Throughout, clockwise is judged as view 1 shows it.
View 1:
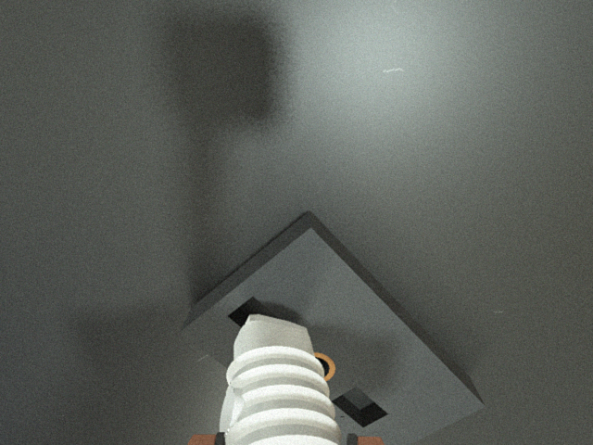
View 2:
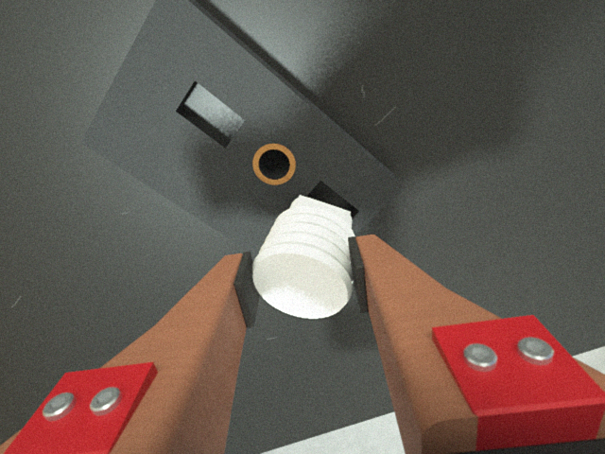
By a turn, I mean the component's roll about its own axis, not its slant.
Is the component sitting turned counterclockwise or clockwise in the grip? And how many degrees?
25 deg clockwise

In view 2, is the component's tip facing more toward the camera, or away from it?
Away

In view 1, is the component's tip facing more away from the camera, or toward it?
Away

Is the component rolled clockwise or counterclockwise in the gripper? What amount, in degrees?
25 deg clockwise
